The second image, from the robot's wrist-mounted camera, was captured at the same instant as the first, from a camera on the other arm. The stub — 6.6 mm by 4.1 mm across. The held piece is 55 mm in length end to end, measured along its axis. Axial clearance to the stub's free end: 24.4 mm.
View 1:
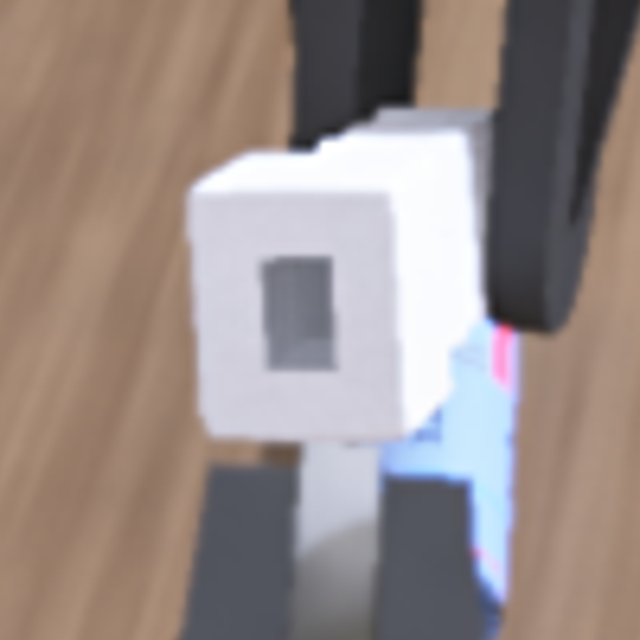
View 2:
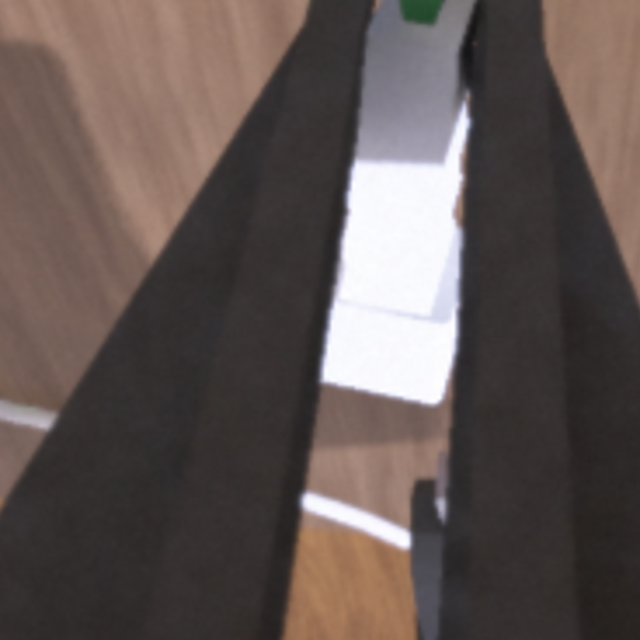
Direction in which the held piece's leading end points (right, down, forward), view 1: [-0.29, 0.34, -0.89]
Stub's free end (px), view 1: (338, 497)
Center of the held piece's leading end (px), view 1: (298, 314)
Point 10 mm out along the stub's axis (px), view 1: (342, 418)
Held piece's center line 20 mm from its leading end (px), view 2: (405, 190)
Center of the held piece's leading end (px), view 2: (389, 342)
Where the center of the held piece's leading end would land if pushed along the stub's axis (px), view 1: (282, 494)
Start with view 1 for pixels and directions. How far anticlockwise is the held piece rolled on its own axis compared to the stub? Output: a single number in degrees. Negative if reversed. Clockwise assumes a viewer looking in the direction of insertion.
-8
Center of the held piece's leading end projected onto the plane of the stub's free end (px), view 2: (427, 475)
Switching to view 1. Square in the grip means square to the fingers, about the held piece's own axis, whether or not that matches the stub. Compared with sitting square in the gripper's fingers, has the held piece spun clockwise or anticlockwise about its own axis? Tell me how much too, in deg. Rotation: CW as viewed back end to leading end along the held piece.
8° clockwise
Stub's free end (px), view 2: (454, 474)
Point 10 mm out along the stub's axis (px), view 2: (440, 422)
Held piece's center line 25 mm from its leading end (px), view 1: (397, 239)
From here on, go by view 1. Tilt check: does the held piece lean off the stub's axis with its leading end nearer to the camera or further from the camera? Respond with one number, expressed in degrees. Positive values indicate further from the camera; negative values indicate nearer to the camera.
-10
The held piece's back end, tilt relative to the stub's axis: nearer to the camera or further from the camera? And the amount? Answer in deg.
10° further
